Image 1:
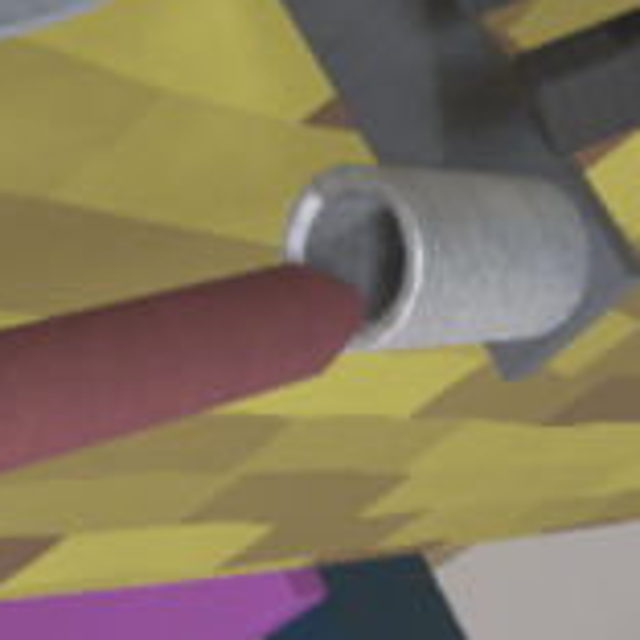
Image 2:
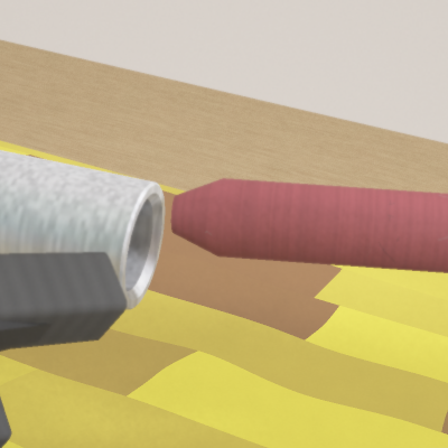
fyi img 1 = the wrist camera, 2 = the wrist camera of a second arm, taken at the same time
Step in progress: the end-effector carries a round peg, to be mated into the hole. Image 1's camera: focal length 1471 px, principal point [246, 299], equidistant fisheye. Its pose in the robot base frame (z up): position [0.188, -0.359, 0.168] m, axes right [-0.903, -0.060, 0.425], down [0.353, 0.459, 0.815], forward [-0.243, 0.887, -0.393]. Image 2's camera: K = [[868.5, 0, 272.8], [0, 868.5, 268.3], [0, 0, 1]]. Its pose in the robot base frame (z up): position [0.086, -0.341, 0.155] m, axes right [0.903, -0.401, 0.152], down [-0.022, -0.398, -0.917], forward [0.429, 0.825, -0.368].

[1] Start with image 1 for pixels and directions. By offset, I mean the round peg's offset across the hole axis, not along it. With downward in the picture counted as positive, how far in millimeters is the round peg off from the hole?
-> +6.0 mm
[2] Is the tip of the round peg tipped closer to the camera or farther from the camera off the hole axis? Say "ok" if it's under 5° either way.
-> ok
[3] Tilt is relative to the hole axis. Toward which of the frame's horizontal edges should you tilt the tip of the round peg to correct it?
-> Toward the bottom edge
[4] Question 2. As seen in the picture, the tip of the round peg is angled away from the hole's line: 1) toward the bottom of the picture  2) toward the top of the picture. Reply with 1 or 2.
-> 2
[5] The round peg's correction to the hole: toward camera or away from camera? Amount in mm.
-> Away from camera, 3.7 mm.
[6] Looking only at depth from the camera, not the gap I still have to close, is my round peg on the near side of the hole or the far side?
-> It's on the near side.
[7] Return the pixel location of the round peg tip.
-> [345, 307]
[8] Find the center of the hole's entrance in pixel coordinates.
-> [345, 258]
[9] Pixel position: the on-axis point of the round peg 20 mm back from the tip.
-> [221, 341]
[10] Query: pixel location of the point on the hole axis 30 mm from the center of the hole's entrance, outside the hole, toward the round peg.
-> [162, 259]
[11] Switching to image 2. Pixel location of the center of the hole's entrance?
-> [144, 246]
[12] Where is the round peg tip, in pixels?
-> [174, 214]
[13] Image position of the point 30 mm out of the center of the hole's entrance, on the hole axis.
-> [309, 282]
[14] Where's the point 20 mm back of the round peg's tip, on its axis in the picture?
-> [289, 222]
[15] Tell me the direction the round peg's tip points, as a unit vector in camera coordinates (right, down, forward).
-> [-1.00, -0.07, 0.05]
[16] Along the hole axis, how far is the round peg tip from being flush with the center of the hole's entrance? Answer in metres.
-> 0.0046 m
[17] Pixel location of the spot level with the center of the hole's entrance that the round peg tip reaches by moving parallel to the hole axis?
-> [149, 208]
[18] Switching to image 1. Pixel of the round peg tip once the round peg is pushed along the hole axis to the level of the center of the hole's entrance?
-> [370, 306]
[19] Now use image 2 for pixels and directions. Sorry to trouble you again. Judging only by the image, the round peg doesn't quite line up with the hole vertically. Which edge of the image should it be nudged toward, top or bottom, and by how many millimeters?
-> Bottom, 6.7 mm
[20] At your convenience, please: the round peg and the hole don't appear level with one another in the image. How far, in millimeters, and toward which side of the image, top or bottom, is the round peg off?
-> Toward the top, 6.7 mm
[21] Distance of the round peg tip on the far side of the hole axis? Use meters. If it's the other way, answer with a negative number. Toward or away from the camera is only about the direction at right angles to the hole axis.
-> -0.0022
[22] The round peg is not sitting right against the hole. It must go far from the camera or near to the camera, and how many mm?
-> Far from the camera, by 2.2 mm.
